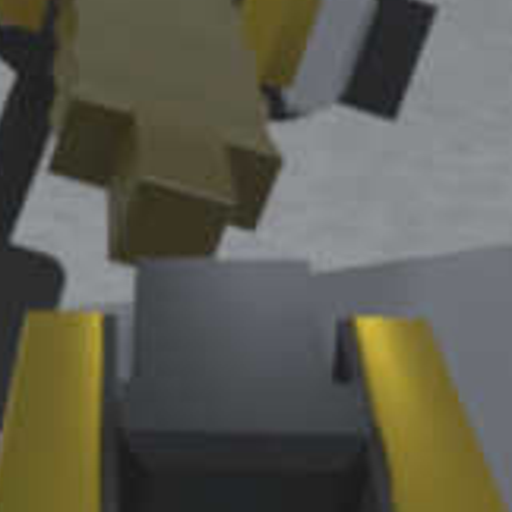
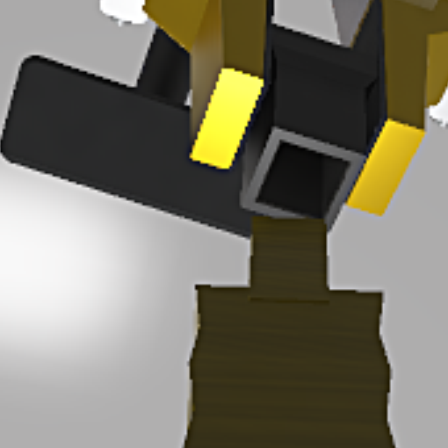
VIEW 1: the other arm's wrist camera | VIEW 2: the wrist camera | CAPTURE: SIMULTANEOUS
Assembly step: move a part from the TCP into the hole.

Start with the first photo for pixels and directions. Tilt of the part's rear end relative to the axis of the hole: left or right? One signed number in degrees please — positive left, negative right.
1
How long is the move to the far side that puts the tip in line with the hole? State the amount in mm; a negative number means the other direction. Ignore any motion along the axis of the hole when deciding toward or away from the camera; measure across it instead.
-2
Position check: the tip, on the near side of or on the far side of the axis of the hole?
Far side
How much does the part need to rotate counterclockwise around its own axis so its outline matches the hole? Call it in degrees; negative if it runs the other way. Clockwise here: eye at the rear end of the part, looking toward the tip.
-17
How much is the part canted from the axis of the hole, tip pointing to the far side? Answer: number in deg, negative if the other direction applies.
-5
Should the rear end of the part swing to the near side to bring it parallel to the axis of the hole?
Yes
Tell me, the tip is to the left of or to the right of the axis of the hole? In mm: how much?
3 mm left
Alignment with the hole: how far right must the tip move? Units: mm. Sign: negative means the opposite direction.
3
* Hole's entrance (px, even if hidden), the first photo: (217, 329)
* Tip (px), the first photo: (172, 233)
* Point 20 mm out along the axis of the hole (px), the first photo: (205, 210)
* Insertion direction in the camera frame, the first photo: [-0.02, 0.53, -0.85]
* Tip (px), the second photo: (286, 247)
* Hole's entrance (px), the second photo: (302, 182)
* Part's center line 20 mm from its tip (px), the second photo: (286, 335)
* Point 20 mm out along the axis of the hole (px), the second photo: (300, 268)
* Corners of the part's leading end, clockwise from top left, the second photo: (253, 216), (323, 218), (317, 278), (250, 276)
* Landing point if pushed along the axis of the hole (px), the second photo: (289, 161)
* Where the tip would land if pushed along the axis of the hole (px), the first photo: (179, 354)
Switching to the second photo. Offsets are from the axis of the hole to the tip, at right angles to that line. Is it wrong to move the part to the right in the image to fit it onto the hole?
No
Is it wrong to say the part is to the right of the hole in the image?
Yes
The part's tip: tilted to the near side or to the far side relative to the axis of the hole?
Far side
